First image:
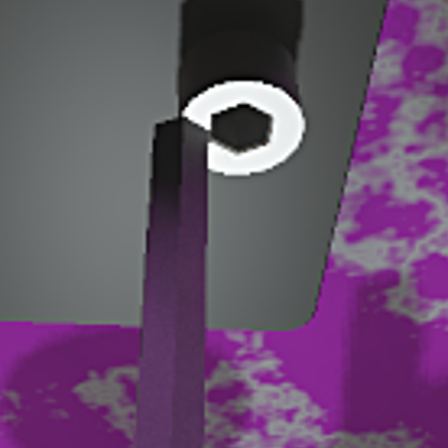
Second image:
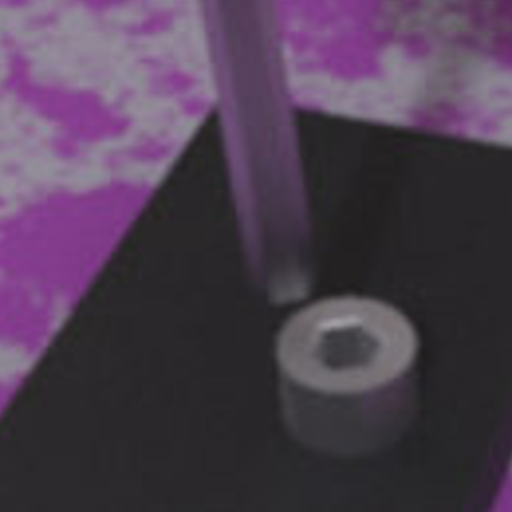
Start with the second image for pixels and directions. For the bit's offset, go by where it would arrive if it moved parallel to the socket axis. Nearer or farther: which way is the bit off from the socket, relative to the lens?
Farther
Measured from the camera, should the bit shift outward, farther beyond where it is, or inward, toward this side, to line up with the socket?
Inward
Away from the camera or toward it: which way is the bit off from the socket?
away
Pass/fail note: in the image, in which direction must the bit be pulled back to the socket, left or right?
Right
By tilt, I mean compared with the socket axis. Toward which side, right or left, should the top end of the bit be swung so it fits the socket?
right
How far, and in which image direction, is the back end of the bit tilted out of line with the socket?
3° to the left
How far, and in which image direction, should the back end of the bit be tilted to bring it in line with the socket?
3° to the right
